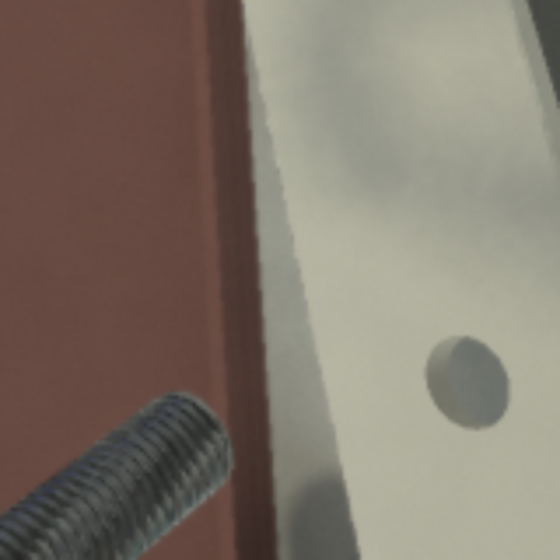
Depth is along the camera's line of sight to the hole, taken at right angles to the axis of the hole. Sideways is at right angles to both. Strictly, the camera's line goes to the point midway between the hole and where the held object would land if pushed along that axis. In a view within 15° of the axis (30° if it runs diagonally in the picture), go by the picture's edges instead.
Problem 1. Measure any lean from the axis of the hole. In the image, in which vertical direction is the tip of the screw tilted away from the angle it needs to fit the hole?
Up
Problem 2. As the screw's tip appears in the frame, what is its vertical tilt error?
Tip tilted up
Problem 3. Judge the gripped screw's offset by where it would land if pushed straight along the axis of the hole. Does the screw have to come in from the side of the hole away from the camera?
Yes
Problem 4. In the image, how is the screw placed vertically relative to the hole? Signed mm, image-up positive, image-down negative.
-1 mm
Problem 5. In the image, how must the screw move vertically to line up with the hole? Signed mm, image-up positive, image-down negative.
+1 mm
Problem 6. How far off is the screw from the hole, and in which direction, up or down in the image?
1 mm down
